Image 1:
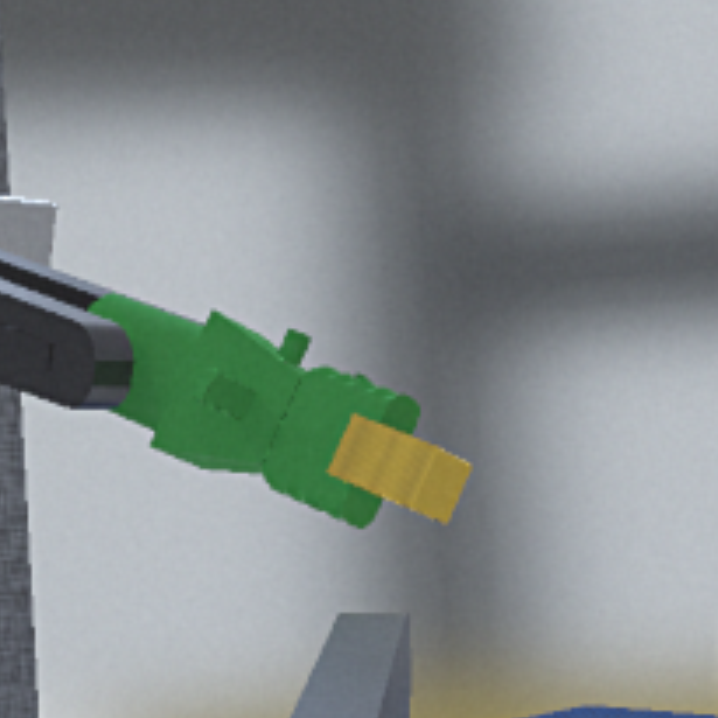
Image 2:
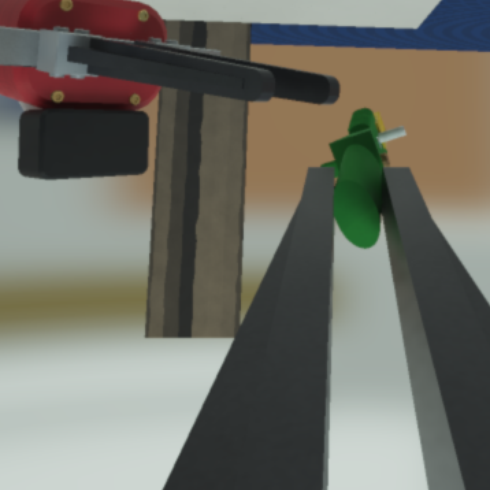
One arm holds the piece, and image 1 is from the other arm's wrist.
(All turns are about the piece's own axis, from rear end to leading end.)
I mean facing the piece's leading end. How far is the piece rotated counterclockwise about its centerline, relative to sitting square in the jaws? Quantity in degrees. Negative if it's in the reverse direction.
-20
